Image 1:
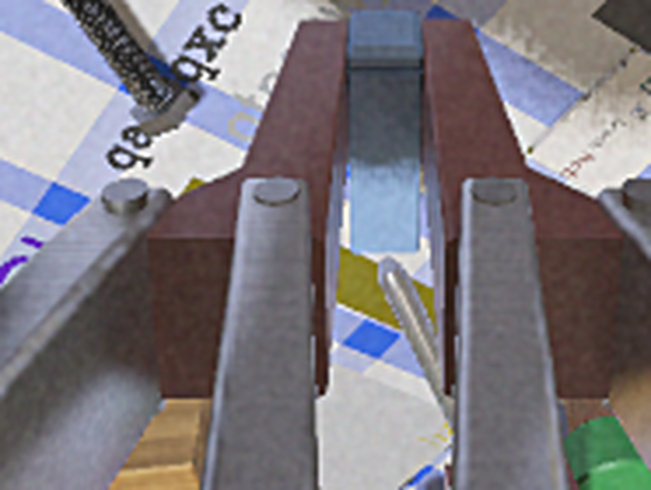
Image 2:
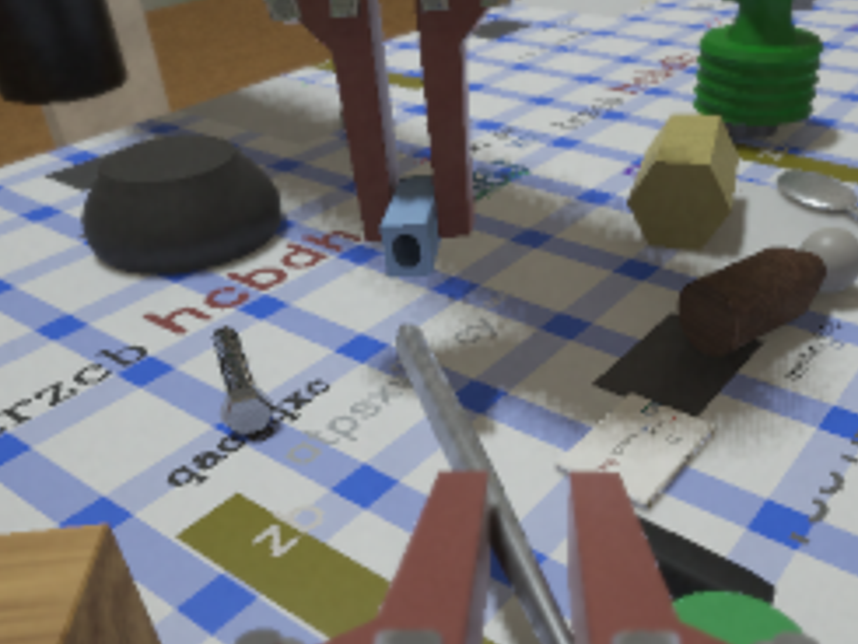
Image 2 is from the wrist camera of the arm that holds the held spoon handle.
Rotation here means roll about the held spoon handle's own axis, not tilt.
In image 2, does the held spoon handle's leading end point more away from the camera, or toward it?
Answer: Away
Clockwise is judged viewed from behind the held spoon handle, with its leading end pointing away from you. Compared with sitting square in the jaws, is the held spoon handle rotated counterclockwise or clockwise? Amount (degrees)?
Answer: 18° clockwise
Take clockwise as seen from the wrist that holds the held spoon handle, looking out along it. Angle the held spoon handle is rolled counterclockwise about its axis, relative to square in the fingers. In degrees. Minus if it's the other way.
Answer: -18
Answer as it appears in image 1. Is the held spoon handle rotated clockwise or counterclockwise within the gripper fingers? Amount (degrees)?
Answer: 18° counterclockwise
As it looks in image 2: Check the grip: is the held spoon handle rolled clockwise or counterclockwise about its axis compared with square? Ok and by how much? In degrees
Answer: 18° clockwise
